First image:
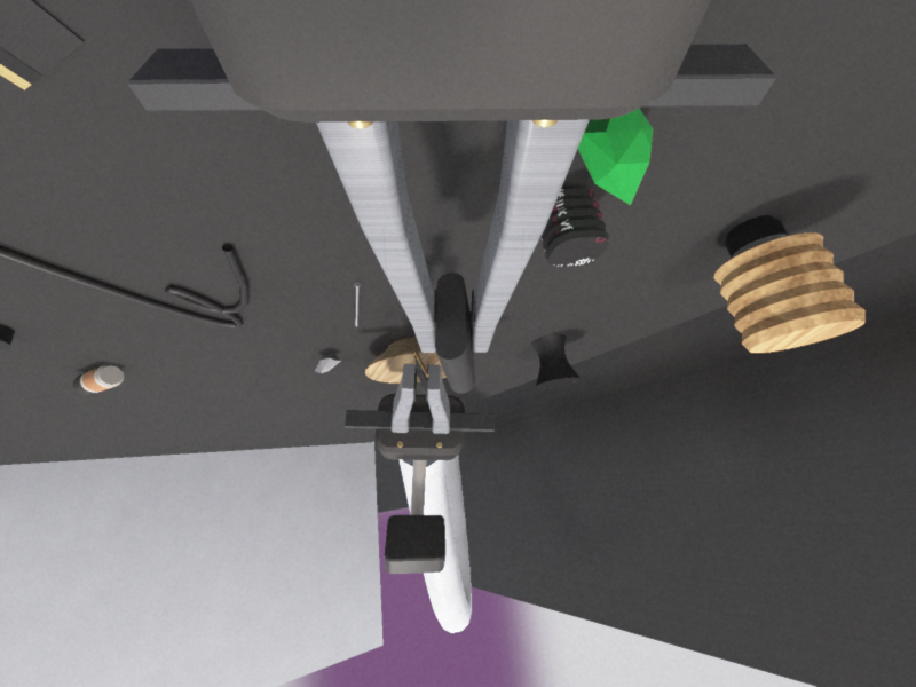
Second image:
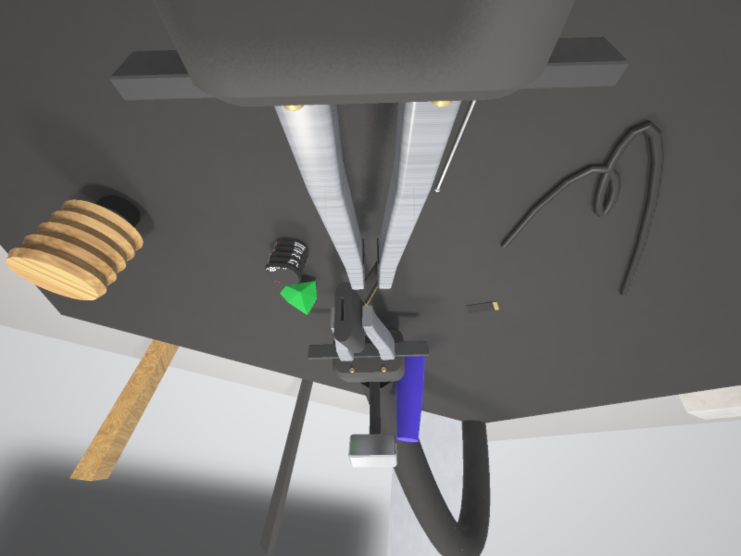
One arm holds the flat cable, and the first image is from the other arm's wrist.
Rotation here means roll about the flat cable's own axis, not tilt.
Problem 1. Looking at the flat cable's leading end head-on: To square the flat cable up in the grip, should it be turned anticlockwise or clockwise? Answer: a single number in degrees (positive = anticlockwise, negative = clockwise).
-28.3
